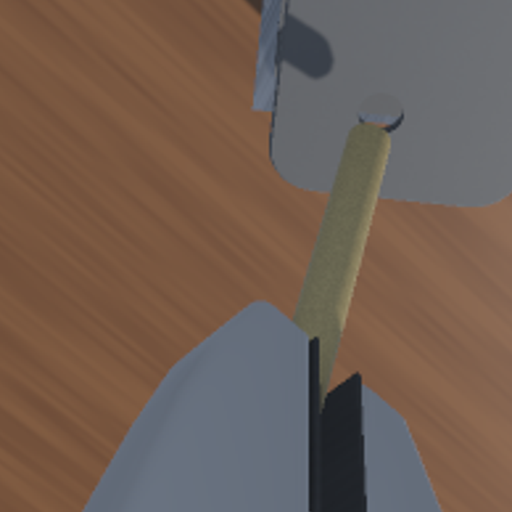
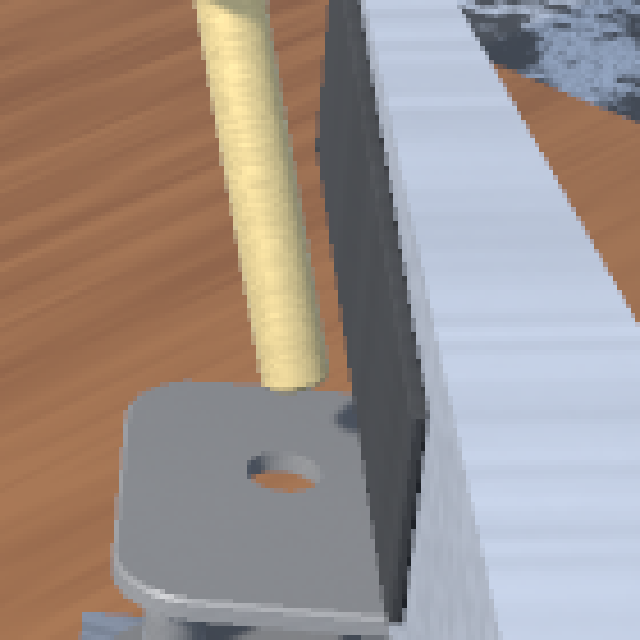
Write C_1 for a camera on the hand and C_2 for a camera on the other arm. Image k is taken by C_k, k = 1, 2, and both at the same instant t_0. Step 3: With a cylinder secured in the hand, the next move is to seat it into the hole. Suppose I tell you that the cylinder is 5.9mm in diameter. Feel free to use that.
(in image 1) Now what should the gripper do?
Swing the cylinder's tail end 14 deg right and 12 deg toward the camera, pivoting on its tip. Move the cylinder 1.7 mm right and 0.8 mm away from the camera. Then guide it straight in.
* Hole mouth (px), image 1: x=381, y=113
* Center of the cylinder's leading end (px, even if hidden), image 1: x=370, y=136
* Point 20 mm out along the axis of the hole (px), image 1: x=388, y=191
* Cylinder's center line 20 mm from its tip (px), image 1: x=339, y=247
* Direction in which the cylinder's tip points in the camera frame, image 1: [0.22, -0.60, 0.76]
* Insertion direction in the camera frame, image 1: [0.00, -0.43, 0.90]
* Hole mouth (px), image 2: x=283, y=471
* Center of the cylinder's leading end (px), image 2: x=296, y=383
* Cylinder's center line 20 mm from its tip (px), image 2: x=257, y=158
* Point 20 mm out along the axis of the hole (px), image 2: x=303, y=263
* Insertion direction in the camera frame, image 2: [-0.03, 0.90, 0.43]
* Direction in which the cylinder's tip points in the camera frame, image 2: [0.19, 0.96, 0.22]
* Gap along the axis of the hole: 7.6 mm
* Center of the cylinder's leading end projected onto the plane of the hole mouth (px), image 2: x=289, y=461
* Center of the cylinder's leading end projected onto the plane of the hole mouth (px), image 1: x=368, y=109
